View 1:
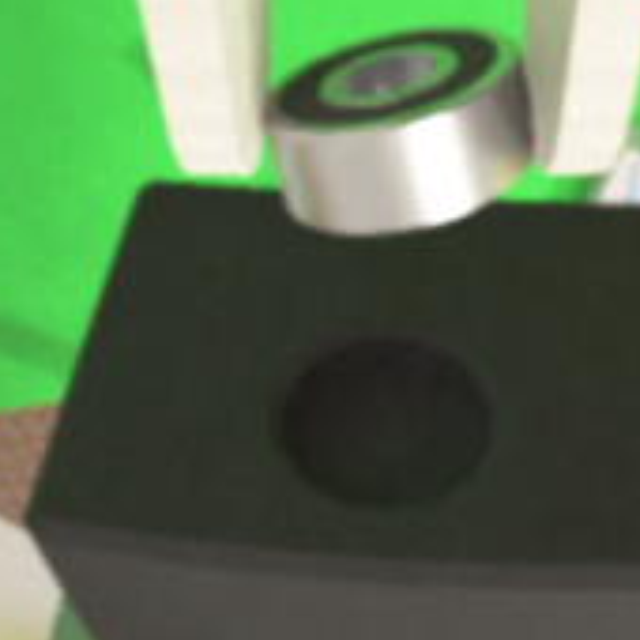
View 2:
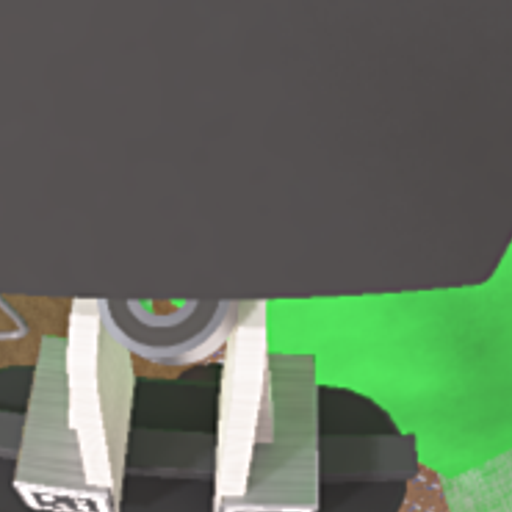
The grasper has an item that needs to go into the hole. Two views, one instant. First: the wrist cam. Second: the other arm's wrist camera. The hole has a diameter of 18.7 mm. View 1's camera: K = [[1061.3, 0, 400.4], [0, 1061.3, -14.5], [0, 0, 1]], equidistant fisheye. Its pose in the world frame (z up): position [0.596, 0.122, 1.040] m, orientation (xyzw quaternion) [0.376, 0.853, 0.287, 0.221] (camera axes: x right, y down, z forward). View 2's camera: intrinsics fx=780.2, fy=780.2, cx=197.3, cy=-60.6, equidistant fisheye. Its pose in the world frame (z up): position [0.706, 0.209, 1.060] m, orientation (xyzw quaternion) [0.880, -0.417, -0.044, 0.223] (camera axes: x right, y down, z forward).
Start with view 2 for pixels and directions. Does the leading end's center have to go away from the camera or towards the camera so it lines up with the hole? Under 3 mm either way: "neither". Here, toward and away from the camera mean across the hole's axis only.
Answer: neither
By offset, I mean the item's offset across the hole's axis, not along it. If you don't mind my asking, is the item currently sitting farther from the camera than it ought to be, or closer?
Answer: farther
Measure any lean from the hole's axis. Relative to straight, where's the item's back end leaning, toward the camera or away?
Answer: It's leaning away from the camera.
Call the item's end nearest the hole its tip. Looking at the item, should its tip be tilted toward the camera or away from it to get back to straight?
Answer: away
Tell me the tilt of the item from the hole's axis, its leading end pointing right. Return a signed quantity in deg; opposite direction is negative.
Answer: -15
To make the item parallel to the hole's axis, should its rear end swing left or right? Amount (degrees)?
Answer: 15 deg left
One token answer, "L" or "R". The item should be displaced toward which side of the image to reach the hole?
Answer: R
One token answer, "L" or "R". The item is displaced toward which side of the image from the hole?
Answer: L
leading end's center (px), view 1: [410, 164]
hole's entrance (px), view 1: [386, 412]
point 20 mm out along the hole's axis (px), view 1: [383, 261]
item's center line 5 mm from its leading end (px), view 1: [394, 100]
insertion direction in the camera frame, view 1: [0.00, 0.84, 0.54]
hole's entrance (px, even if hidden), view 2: [177, 171]
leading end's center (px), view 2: [162, 290]
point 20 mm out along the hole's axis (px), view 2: [176, 272]
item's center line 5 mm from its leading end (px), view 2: [172, 299]
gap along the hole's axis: 28 mm
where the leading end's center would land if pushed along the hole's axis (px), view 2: [159, 156]
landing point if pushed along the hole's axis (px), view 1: [409, 394]
